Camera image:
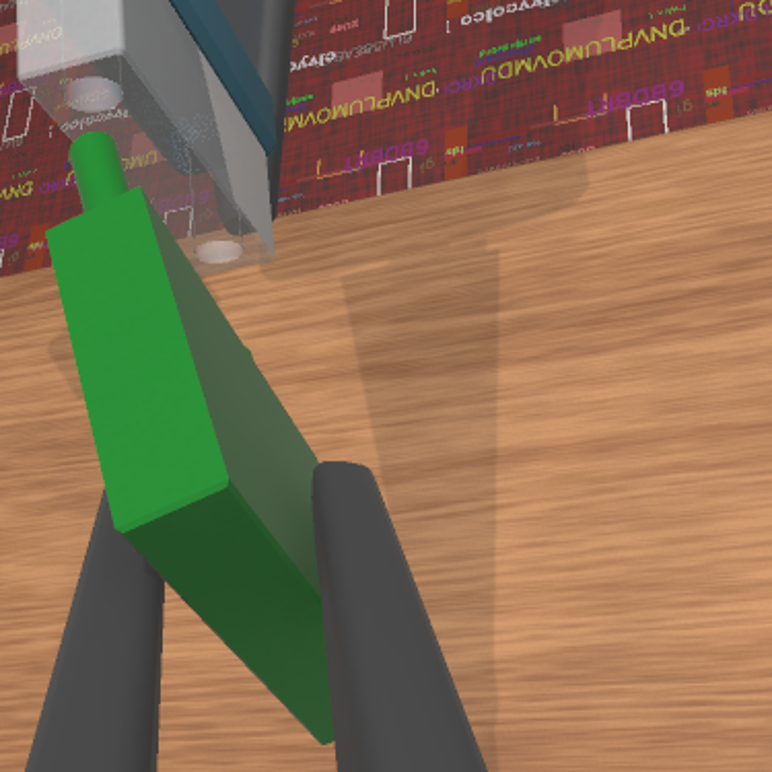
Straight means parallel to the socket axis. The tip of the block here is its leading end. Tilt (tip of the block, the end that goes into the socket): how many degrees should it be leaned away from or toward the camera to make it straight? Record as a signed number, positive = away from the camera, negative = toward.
-18°
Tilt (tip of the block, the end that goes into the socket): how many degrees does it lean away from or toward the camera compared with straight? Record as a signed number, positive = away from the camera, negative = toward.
18°
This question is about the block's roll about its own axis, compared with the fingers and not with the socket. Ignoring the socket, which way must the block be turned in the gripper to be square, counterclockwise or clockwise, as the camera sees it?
It must be turned clockwise in the gripper.
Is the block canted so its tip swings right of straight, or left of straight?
Left
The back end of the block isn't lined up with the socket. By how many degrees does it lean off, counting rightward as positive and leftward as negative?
+10°
